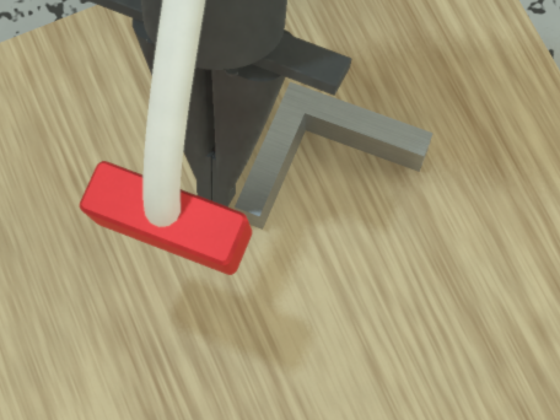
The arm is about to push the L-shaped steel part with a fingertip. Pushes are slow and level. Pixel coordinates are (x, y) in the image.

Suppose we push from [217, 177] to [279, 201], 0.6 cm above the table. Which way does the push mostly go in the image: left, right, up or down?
right

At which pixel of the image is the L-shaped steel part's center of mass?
[319, 144]

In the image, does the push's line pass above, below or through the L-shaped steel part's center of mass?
Below it

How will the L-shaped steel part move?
It slides, and turns counterclockwise by about 25° (seen from above).
